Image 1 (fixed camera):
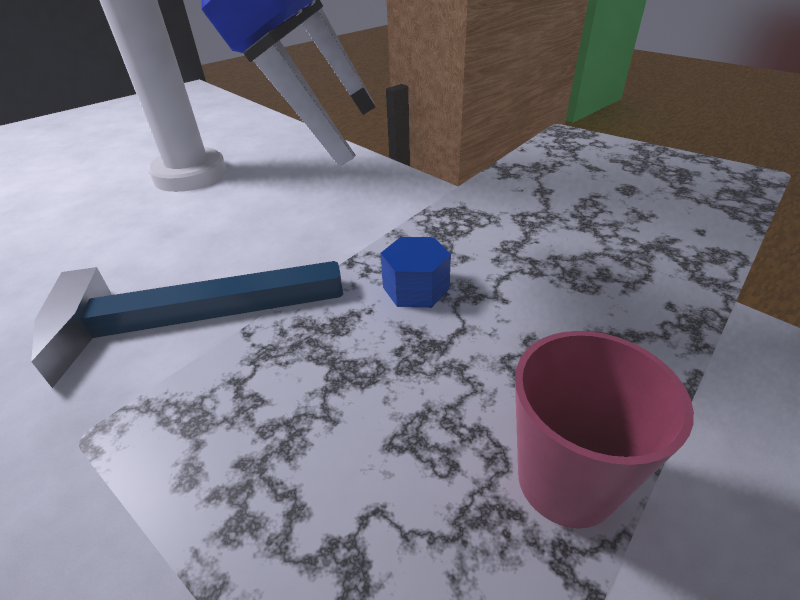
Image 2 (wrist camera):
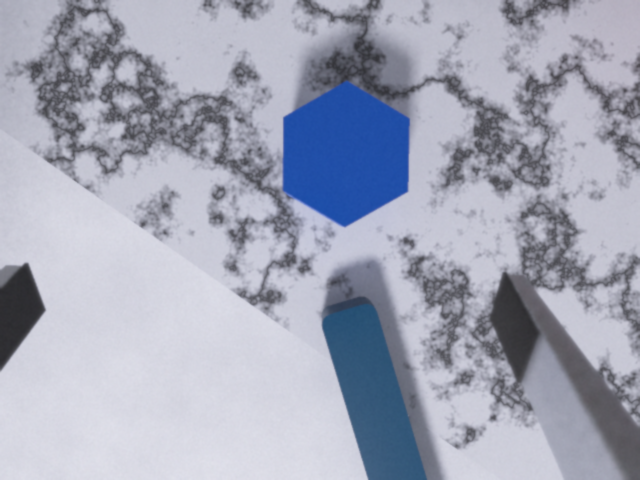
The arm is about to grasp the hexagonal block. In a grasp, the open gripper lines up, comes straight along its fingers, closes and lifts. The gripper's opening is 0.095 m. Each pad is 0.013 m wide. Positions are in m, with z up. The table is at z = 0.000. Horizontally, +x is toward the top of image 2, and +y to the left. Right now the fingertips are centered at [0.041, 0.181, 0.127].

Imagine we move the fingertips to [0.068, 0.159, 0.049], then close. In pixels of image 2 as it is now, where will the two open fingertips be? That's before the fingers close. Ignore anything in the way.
[219, 184] and [477, 190]

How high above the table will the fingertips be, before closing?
0.049 m

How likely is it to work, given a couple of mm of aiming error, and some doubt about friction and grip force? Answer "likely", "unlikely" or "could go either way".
unlikely
